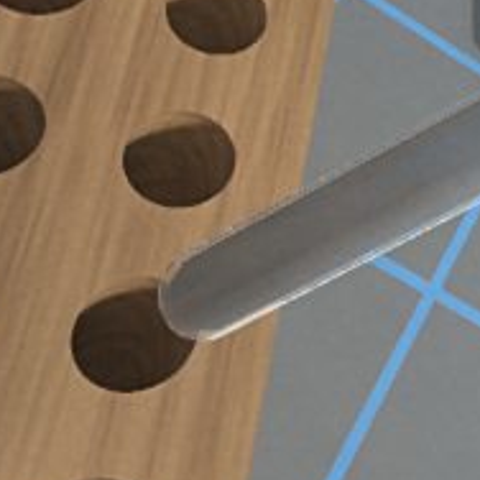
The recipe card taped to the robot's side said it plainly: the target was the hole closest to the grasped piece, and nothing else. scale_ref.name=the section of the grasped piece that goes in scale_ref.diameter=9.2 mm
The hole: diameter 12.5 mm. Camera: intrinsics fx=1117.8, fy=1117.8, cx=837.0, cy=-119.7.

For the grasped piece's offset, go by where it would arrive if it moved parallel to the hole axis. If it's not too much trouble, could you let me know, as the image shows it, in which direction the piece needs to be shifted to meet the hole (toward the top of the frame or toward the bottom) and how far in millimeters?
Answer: Toward the top of the frame, 1.6 mm

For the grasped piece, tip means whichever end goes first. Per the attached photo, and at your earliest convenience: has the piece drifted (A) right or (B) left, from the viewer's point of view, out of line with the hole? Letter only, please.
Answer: A

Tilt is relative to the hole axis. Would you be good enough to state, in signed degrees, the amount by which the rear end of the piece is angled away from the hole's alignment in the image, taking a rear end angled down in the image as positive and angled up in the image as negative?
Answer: -10°

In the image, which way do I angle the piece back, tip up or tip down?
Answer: Tip up

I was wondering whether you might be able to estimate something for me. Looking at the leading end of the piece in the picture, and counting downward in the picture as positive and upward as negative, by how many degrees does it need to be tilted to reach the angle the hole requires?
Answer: -10°

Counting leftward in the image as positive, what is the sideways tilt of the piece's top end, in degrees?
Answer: -19°

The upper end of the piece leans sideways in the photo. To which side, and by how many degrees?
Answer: Right, 19°

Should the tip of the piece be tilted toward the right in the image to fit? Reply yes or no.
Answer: yes
